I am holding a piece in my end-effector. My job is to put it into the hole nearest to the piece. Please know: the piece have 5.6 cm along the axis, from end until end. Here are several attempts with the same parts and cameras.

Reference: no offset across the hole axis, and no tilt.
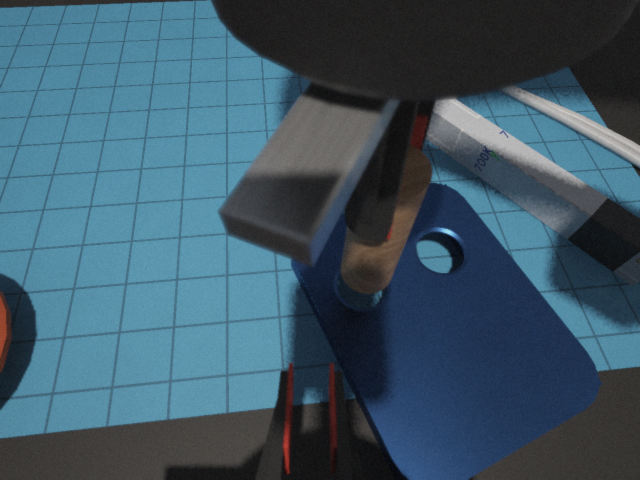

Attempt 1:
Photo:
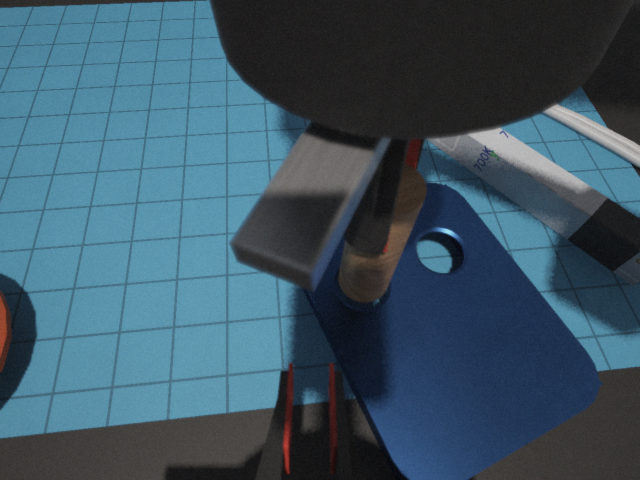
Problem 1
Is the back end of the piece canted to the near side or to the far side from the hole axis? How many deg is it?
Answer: 0 deg
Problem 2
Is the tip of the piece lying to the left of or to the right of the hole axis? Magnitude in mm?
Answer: 0 mm
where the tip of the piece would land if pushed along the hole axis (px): [361, 284]
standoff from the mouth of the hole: 5 mm

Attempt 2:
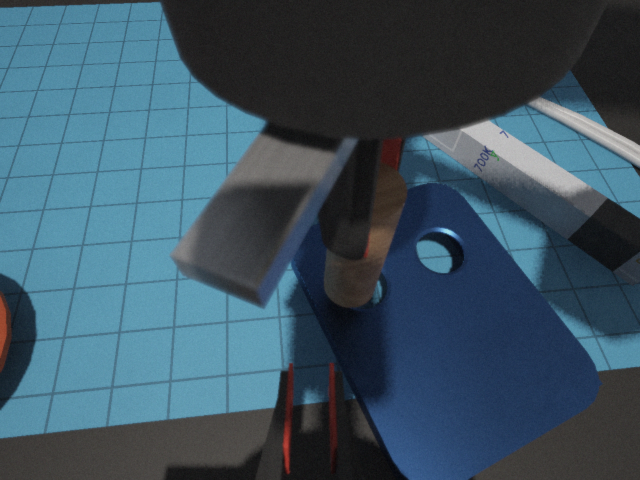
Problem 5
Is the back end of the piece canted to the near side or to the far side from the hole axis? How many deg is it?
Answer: 0 deg
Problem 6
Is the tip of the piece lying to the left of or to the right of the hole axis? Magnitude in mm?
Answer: 5 mm left
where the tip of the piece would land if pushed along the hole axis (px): [347, 293]
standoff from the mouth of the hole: 9 mm

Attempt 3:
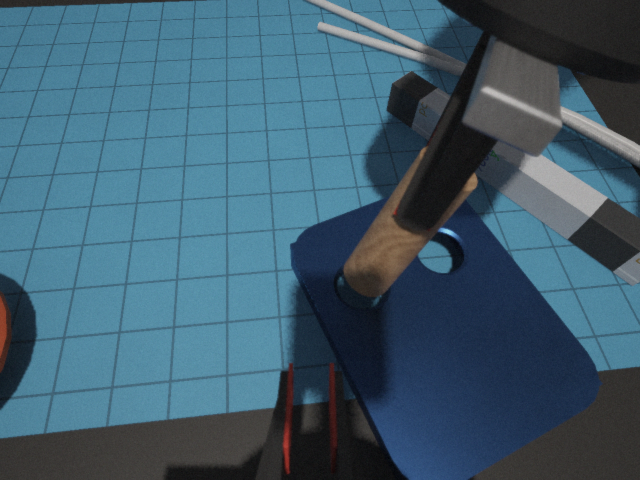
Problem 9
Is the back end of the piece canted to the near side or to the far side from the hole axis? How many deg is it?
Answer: 15 deg to the far side
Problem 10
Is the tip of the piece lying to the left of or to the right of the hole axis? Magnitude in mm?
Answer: 1 mm right
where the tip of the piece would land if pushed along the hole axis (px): [365, 279]
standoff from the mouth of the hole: 3 mm

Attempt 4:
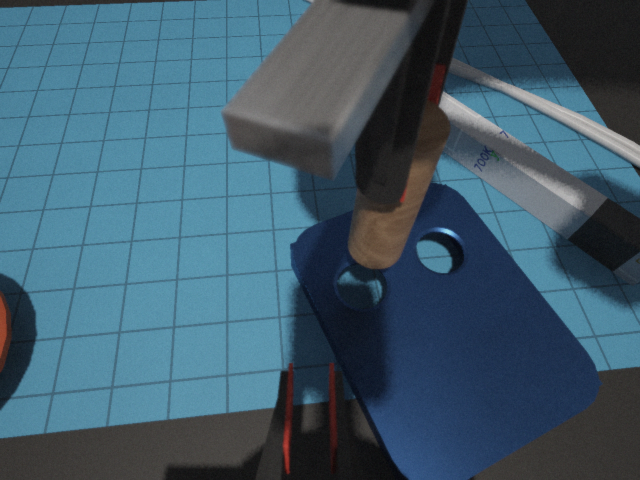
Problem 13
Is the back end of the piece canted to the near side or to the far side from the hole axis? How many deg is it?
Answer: 0 deg
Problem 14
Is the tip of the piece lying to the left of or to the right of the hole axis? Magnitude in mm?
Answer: 1 mm right
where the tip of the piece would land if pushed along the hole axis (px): [366, 275]
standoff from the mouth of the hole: 23 mm

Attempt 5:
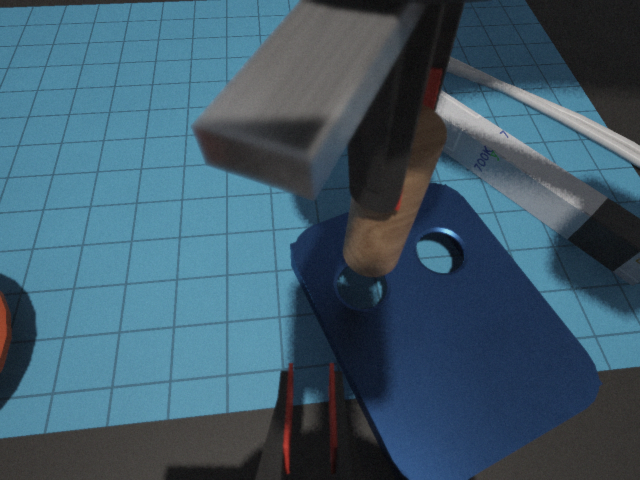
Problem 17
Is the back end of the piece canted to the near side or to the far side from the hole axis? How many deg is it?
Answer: 0 deg
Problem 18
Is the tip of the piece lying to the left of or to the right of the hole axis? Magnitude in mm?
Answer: 0 mm
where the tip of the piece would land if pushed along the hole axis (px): [362, 284]
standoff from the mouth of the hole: 25 mm

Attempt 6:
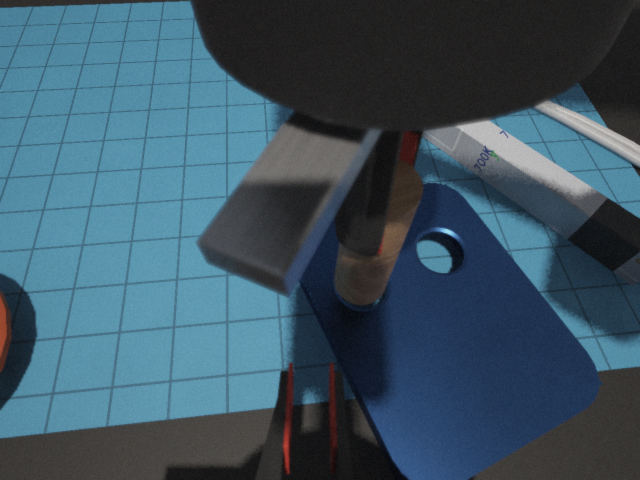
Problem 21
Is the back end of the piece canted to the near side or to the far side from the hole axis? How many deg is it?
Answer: 0 deg
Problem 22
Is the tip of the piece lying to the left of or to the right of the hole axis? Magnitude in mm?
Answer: 1 mm left
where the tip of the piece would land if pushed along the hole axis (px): [357, 291]
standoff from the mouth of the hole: 9 mm

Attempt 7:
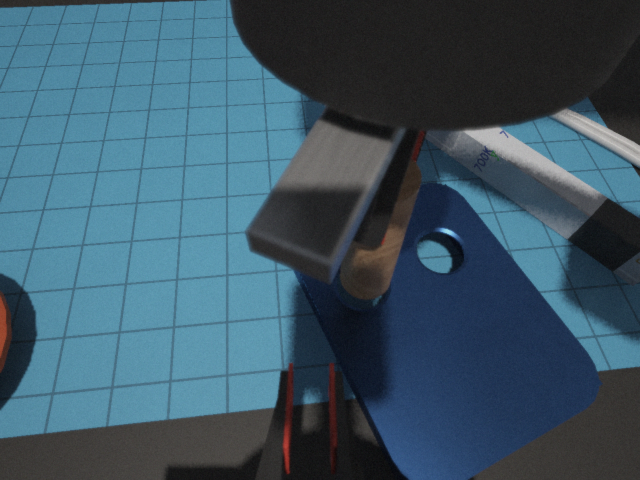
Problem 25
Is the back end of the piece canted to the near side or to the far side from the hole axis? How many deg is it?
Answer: 2 deg to the far side
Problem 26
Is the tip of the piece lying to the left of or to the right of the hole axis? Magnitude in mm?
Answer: 0 mm
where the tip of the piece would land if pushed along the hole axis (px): [362, 284]
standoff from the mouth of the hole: 7 mm
